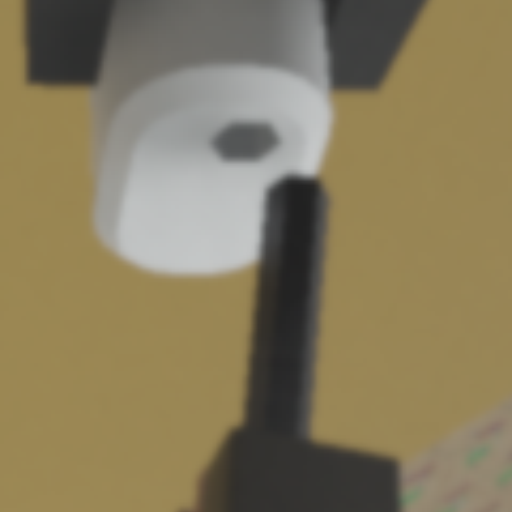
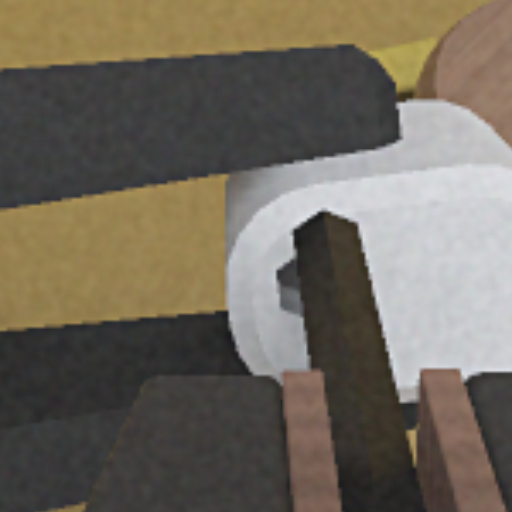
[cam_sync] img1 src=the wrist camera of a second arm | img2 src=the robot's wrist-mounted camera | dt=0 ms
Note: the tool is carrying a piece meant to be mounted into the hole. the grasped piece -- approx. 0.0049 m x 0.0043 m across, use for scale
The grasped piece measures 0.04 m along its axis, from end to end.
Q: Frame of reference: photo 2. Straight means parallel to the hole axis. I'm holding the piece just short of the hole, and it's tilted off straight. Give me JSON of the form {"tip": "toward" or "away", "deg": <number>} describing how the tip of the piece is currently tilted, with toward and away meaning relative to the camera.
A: {"tip": "toward", "deg": 8}

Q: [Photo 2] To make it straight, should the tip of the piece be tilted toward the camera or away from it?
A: The tip should be tilted 8° away from the camera.

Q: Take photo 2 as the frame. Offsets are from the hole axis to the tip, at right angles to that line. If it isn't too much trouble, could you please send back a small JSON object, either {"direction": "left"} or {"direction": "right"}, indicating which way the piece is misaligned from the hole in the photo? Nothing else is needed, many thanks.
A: {"direction": "right"}

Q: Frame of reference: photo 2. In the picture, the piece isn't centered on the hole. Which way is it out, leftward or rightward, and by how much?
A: Rightward, 2 mm

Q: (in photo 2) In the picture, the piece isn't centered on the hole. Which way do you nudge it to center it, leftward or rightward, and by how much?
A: Leftward, 2 mm

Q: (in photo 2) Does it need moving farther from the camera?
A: Yes.

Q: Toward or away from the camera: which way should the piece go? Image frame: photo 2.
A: Away from the camera

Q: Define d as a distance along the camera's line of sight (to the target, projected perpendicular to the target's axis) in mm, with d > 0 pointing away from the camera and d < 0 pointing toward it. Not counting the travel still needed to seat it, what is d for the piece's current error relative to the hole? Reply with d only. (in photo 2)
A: -4
